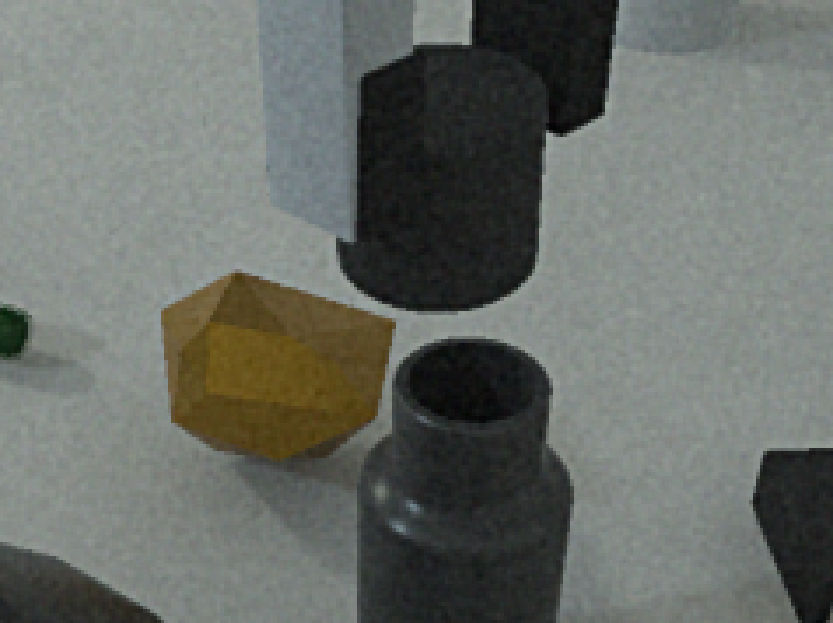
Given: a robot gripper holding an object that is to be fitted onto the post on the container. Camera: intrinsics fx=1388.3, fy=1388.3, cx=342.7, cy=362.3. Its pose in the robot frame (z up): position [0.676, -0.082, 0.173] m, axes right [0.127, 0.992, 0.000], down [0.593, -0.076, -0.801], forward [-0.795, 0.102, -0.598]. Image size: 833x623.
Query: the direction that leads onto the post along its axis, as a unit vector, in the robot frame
[0.00, 0.00, -1.00]
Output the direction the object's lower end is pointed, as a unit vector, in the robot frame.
[-0.06, 0.05, -1.00]
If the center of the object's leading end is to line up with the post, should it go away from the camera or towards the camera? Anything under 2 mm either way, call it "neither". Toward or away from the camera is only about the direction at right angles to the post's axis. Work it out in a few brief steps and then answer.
Lower end at x=437, y=252, post at x=472, y=381
Gap along the axis ≈ 14.4 mm
Pushed straight on, it lands at x=432, y=345
Its miss has a component of 33.5 px away from the camera
Scale that way ≈ 4.62 px/mm
Offset = 33.5 / 4.62 = 7.3 mm
Answer: towards
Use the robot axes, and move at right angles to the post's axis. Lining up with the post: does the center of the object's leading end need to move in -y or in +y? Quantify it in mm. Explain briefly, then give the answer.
Move right ≈ 5.4 mm, along [0.22, 0.97, 0.00]
Move away from the camera ≈ -7.2 mm, along [-0.97, 0.22, 0.00]
y: 5.4 × 0.97 + -7.2 × 0.22 = 3.7 mm
Answer: 3.7 mm +y
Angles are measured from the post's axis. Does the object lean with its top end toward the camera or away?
toward
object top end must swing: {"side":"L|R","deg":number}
{"side":"R","deg":2}
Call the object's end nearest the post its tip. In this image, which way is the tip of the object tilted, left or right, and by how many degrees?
Right, 2 degrees
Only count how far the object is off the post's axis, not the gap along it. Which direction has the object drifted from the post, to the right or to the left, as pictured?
It has drifted to the left.
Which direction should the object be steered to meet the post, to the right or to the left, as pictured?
It should be steered to the right.
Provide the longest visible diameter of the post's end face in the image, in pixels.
153
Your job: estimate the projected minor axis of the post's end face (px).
92
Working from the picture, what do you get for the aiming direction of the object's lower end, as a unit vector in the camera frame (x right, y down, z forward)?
[0.04, 0.76, 0.65]
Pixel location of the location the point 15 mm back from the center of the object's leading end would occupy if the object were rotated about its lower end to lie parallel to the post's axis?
x=442, y=145
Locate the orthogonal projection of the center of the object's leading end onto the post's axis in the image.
x=479, y=287
